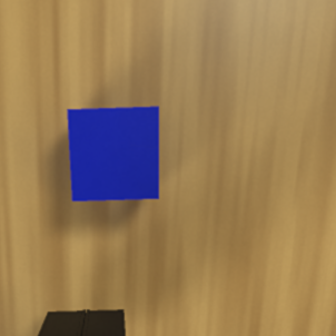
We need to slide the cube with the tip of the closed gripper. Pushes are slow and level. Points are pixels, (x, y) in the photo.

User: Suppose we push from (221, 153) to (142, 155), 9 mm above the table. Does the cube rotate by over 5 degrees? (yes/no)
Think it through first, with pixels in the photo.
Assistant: In the photo, it goes mostly left.
The center of mass is at (114, 155).
The push's line passes through the center of mass.
Pushing left, through the center of mass, slides it with almost no turn.
Answer: no
